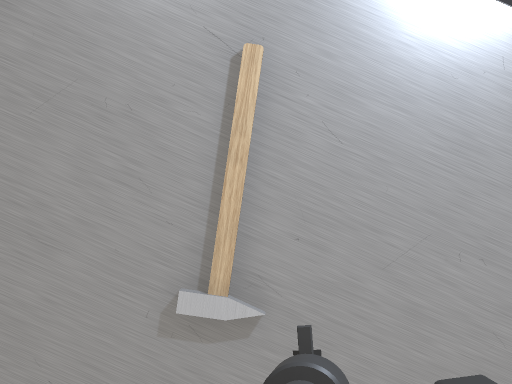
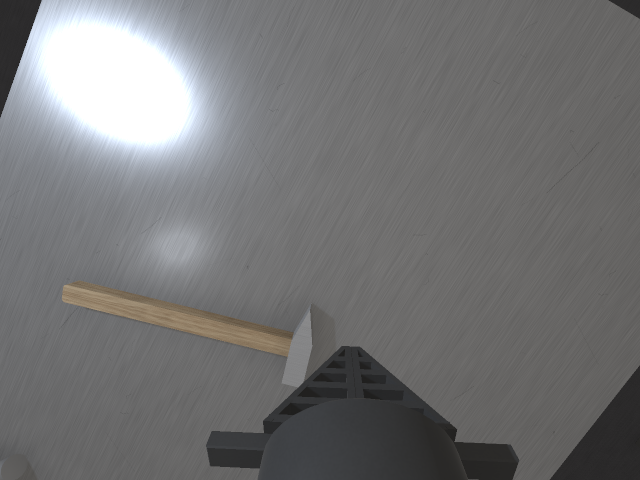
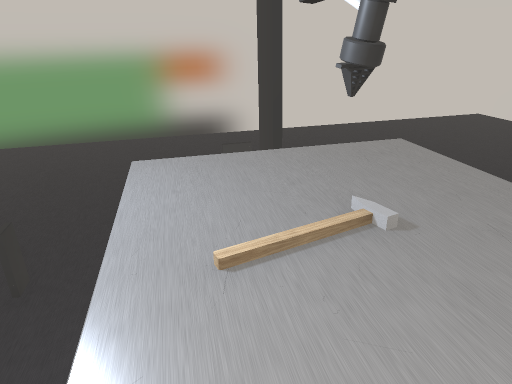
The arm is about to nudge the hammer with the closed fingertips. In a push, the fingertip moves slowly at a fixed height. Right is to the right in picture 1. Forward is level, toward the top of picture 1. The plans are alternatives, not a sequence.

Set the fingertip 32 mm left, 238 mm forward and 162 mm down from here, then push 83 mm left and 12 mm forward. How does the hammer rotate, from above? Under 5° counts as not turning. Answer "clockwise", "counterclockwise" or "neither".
counterclockwise

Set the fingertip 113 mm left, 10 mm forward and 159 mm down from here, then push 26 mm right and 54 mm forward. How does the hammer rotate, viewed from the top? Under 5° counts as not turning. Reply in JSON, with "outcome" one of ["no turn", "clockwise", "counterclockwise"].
{"outcome": "no turn"}
